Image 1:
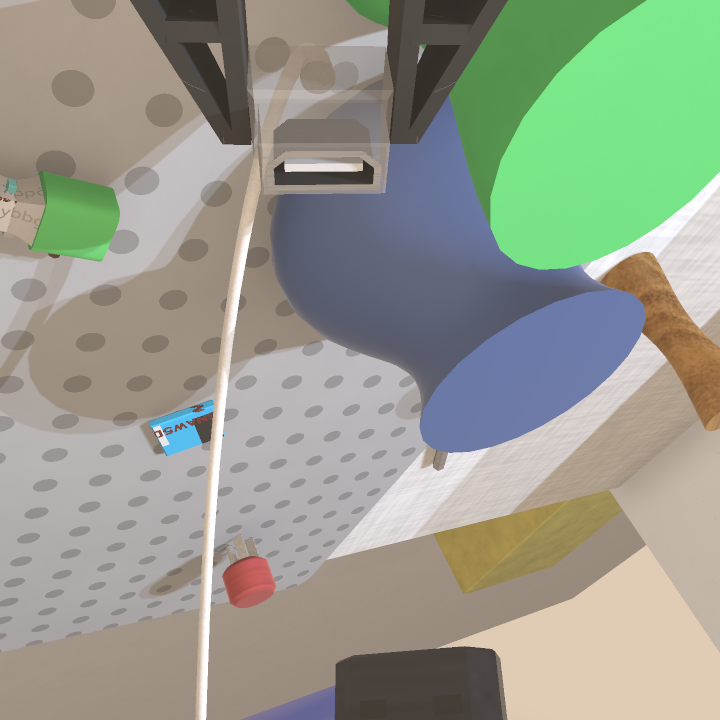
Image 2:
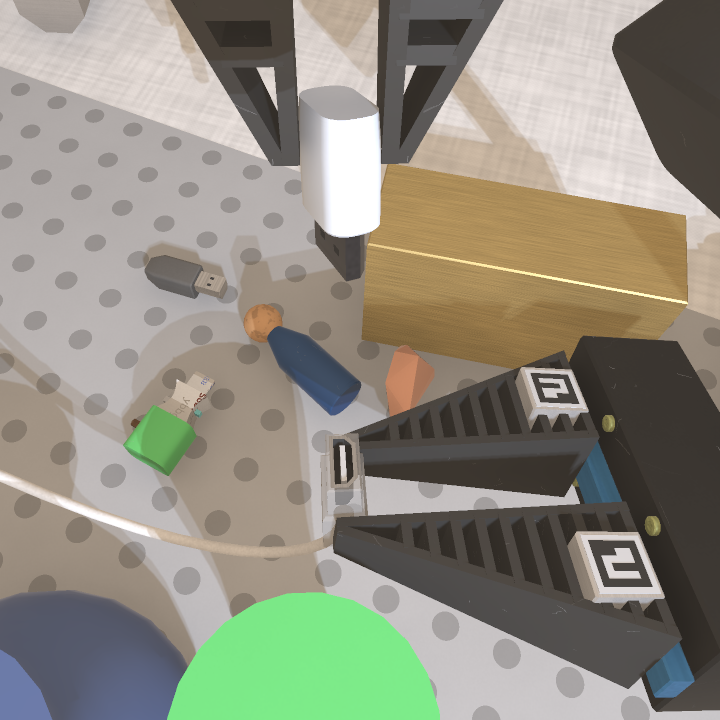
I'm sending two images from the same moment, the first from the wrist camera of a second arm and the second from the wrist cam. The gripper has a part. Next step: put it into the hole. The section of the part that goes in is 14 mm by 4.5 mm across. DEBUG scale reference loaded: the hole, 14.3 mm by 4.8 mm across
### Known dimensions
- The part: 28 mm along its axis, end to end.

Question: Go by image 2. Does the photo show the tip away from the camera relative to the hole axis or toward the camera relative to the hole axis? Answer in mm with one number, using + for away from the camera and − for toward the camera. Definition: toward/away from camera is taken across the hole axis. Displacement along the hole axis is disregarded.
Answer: -4.9
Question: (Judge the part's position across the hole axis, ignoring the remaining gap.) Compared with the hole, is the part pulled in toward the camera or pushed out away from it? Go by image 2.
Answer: Pulled in
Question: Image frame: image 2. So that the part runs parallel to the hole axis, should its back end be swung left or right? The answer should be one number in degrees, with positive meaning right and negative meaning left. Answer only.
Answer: 1
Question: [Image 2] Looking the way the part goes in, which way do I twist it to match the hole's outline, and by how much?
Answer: Clockwise, 21°
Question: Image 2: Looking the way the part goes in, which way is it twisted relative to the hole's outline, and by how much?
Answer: Counterclockwise, 21°
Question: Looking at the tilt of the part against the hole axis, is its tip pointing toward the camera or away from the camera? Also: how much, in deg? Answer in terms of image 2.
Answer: toward, 4°
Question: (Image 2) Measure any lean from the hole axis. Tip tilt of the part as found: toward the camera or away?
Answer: As found, the tip is tilted 4° toward the camera.
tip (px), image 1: x=414, y=656
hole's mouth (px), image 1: x=324, y=171
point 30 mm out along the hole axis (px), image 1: x=335, y=335
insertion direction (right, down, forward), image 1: [-0.08, -0.81, 0.59]
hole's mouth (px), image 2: x=343, y=460
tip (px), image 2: x=341, y=260
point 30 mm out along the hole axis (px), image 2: x=342, y=378
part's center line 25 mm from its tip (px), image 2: x=338, y=122
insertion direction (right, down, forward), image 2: [-0.01, 0.71, 0.70]
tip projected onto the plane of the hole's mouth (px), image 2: x=343, y=476
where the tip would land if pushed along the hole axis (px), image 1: x=358, y=171
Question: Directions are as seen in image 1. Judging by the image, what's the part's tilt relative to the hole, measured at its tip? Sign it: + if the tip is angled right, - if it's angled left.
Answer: 4°
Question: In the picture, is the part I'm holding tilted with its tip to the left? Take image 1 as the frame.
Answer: No
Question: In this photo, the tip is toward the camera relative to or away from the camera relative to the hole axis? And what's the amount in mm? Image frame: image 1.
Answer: away, 0.6 mm
